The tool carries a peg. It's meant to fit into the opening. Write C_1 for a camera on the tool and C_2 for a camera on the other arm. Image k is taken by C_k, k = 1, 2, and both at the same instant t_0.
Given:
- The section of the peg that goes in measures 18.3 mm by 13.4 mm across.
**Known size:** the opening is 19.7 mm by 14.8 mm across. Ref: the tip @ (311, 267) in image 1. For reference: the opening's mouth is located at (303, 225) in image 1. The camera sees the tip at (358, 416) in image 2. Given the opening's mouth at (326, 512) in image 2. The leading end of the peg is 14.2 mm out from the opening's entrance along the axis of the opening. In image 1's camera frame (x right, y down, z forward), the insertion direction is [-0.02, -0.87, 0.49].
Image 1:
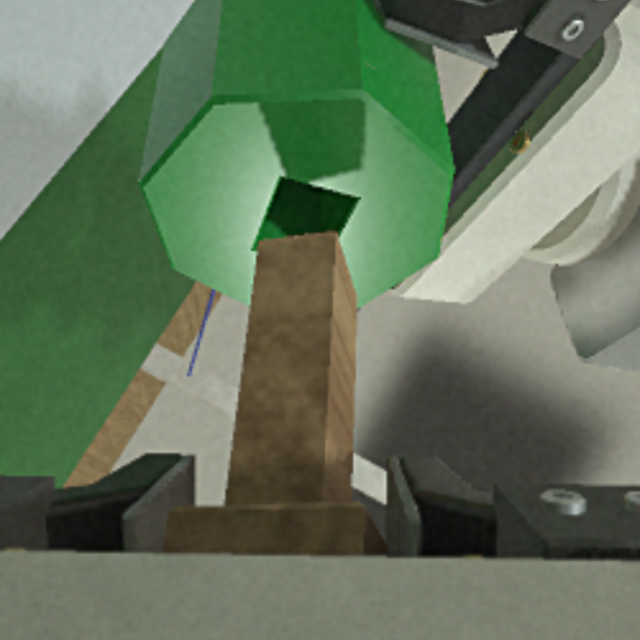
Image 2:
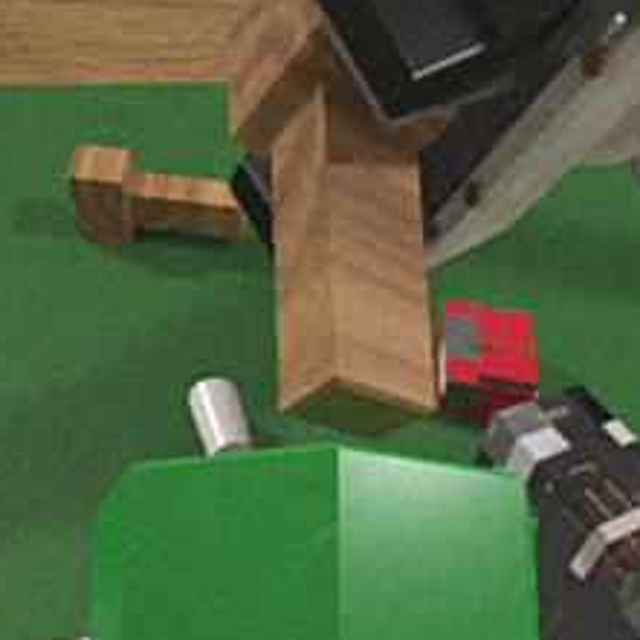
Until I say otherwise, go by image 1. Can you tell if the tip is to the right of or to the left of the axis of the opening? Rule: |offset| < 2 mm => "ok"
ok
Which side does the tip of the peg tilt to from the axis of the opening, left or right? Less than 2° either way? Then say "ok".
Right
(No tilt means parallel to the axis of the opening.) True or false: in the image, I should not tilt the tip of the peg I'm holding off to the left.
False
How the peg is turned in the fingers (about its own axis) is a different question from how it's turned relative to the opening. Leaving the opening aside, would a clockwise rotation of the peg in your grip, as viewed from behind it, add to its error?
No
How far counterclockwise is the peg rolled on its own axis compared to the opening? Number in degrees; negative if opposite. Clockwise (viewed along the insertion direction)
33
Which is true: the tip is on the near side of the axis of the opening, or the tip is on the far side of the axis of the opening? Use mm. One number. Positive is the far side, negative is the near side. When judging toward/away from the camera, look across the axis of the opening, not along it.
-4.5
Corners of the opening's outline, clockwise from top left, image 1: (281, 178), (357, 199), (321, 265), (253, 249)
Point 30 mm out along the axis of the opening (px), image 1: (303, 355)
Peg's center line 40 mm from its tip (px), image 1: (295, 480)
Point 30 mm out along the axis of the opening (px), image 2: (326, 311)
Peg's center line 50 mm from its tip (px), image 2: (342, 117)
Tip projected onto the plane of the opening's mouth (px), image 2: (359, 513)
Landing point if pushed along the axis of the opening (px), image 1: (310, 208)
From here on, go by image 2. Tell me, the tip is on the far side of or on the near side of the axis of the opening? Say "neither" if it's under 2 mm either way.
neither
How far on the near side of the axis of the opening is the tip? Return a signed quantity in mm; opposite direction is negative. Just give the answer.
-0.4
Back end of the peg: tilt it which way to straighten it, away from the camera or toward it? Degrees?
Toward the camera, 3°
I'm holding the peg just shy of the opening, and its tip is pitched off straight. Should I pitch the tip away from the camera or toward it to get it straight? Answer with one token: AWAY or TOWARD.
AWAY
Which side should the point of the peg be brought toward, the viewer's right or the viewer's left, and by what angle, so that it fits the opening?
The viewer's left, 2°
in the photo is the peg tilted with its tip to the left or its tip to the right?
right
